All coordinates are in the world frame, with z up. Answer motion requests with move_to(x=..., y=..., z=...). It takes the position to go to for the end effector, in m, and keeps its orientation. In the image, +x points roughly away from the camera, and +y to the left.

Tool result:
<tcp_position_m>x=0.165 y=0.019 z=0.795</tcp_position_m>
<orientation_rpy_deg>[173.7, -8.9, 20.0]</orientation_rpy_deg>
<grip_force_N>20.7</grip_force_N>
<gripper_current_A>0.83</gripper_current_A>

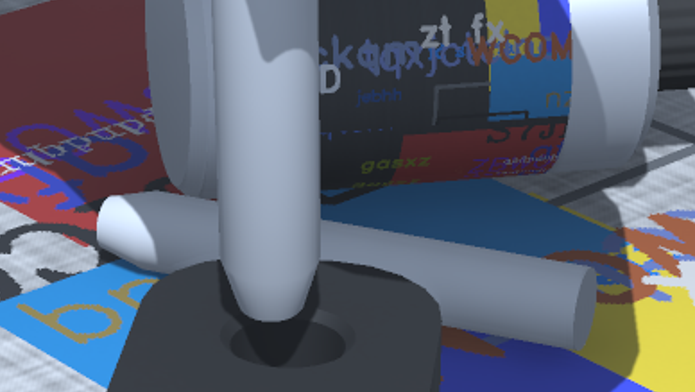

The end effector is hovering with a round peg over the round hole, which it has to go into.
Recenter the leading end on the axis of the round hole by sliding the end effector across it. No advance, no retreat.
move_to(x=0.161, y=0.018, z=0.795)
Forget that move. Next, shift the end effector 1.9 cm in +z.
move_to(x=0.165, y=0.019, z=0.814)
